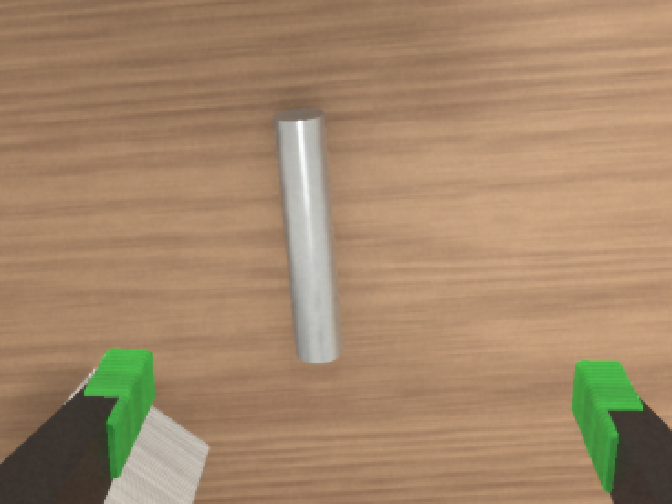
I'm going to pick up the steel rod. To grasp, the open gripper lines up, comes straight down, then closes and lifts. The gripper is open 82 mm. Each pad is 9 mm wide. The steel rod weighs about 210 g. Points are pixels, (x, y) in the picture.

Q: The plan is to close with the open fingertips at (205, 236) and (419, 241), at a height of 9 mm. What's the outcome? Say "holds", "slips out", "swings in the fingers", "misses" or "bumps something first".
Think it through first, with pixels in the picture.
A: Way in: clear.
The fingers overlap it by 10 mm from their tips.
Width at the pads: 19 mm
Once gripped, the pads press on it about 5° from head-on.
Weight: about 210 g
Center of mass: (309, 237), 1 mm horizontally from the middle of where it's gripped
The pads can hold that.
Answer: holds
